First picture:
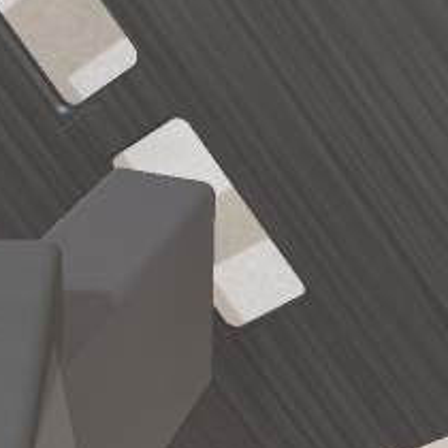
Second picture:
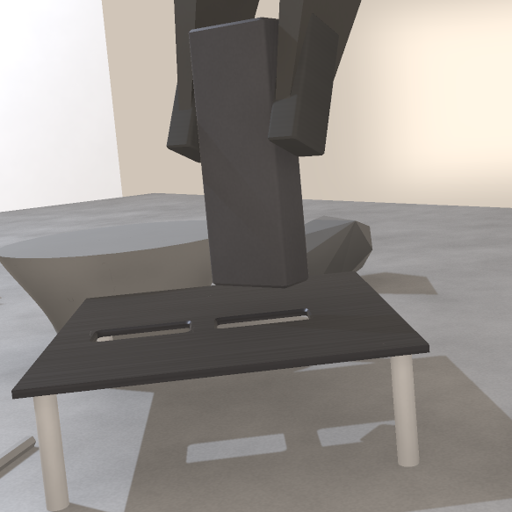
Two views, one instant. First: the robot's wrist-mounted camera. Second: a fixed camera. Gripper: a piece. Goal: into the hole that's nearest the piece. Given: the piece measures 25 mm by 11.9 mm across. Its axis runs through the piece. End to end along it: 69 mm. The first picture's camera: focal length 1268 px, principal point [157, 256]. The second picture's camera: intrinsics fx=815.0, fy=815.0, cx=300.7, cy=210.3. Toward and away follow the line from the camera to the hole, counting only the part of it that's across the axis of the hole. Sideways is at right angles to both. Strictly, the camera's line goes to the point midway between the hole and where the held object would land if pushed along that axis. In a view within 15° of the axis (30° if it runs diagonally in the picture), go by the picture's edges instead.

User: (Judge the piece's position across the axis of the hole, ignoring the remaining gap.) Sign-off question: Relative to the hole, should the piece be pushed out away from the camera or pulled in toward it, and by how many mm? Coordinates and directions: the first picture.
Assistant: In toward the camera, 1.3 mm
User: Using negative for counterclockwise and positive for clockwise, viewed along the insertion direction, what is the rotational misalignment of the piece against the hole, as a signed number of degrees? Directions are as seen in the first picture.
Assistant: +39°
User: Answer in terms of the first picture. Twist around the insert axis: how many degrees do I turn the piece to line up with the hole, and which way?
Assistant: 39°, counterclockwise
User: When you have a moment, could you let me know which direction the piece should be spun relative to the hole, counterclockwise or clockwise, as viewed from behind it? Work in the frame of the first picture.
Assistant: Counterclockwise
